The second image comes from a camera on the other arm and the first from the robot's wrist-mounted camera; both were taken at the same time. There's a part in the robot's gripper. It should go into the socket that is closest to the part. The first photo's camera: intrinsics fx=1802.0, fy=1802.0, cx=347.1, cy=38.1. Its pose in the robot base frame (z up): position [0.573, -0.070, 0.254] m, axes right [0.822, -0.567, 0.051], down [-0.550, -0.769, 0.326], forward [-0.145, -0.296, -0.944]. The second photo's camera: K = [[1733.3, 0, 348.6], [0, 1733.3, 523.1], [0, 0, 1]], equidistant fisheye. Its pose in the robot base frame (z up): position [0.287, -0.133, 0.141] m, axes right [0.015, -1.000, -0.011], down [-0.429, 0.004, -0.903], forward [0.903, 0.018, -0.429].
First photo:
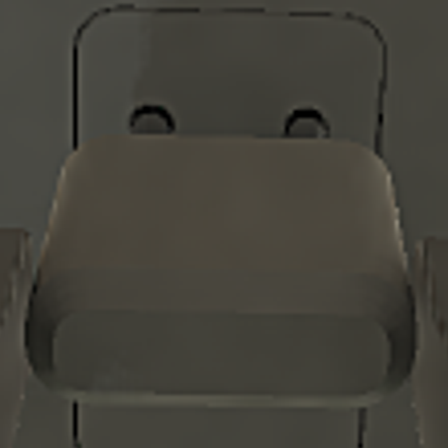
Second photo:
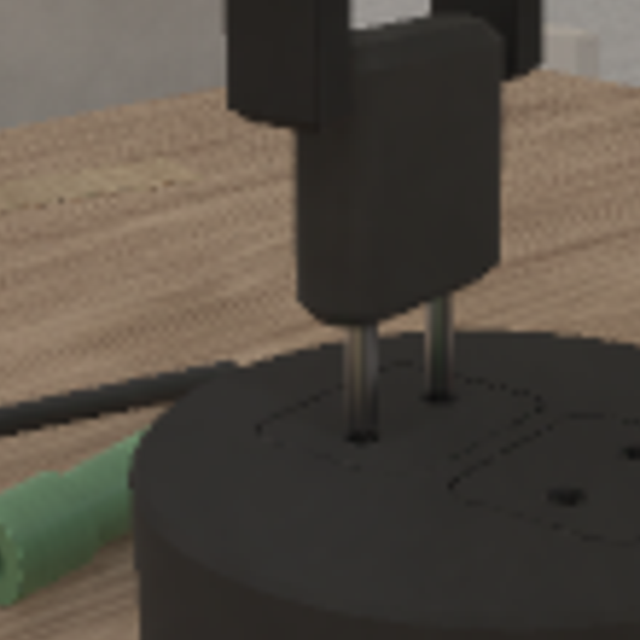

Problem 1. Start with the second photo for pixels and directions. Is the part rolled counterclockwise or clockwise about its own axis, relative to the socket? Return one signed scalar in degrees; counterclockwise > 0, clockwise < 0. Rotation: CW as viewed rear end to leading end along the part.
0.0
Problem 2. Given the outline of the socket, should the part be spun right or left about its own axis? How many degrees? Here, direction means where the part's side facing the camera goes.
0.0 degrees
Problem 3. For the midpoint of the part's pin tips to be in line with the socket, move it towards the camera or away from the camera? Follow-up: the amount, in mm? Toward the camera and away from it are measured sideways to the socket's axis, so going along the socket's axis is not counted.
0.0 mm
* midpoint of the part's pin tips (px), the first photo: x=228, y=130
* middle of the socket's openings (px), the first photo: x=228, y=127
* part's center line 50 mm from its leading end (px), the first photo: x=222, y=323
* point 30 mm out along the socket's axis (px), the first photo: x=225, y=230
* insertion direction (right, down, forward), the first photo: [-0.05, -0.33, 0.94]
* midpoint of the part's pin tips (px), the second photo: x=401, y=409
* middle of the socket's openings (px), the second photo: x=401, y=416
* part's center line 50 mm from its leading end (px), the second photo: x=401, y=71
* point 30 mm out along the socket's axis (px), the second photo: x=401, y=218
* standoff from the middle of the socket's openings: 1.0 mm
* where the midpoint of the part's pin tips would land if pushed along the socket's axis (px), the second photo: x=401, y=416
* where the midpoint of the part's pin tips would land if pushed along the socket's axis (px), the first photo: x=228, y=127
